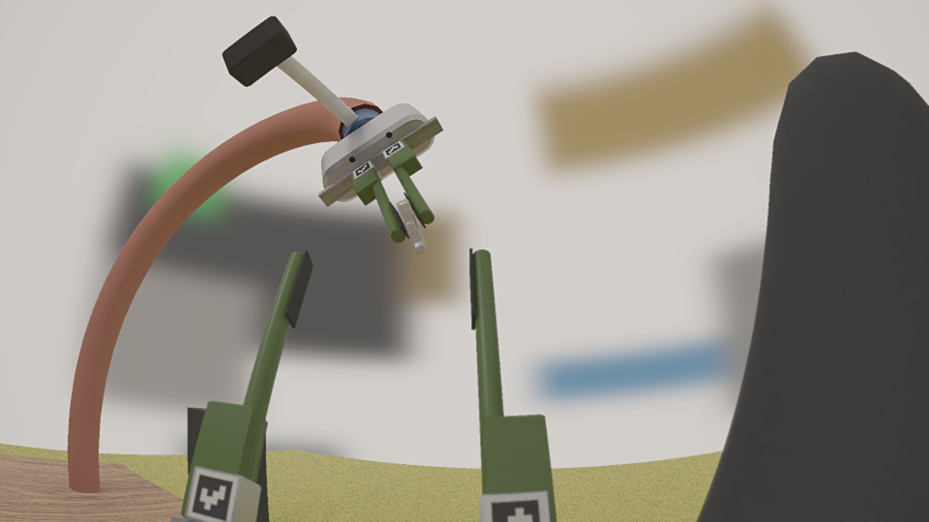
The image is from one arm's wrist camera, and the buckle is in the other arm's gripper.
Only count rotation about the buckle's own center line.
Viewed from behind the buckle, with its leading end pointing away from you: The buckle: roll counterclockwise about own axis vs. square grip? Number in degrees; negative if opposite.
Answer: 12
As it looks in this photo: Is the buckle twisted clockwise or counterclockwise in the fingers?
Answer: clockwise
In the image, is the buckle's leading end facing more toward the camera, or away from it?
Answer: toward
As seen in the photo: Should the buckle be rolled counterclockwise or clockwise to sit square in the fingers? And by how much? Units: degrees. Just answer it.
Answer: 12° counterclockwise
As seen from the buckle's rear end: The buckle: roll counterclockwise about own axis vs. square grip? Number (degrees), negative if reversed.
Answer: 12
